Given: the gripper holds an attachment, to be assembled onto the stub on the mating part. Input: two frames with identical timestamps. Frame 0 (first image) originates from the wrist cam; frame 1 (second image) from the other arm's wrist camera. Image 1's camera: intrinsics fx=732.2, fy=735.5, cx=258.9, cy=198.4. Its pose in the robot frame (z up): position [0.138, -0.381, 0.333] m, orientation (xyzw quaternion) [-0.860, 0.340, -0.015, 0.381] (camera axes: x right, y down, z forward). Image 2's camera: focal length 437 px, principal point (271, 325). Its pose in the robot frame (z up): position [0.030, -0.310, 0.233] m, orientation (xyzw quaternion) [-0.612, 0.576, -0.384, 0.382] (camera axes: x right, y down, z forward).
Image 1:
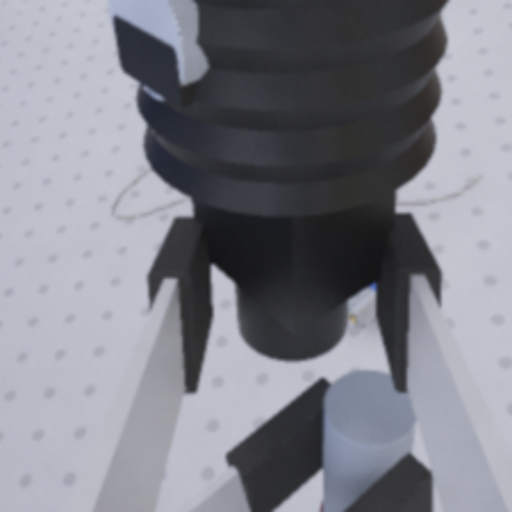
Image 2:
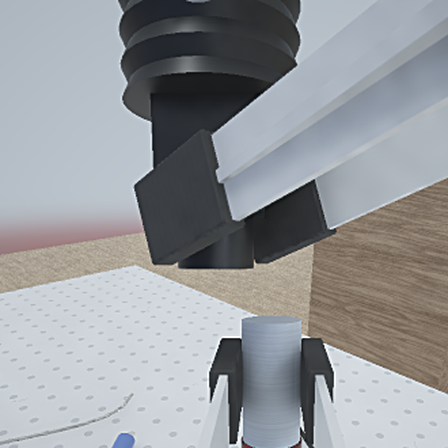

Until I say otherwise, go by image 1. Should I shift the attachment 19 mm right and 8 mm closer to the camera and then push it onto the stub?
Yes. It's already straight, so go ahead.
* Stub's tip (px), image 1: (370, 405)
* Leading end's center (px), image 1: (292, 320)
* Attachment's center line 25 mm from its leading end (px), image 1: (290, 239)
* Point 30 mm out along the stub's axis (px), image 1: (376, 316)
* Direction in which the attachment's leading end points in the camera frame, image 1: [0.04, 0.81, 0.58]
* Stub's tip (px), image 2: (271, 319)
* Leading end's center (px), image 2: (216, 268)
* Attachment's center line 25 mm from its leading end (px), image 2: (215, 195)
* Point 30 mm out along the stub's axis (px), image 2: (271, 238)
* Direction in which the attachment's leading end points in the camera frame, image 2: [0.00, 0.99, 0.15]
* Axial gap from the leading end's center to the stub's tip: 19 mm
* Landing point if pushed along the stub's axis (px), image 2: (217, 322)
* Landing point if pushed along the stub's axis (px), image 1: (293, 374)

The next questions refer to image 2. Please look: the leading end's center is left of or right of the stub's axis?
Left

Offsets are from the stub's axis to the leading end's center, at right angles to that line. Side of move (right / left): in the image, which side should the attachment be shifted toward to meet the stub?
Right
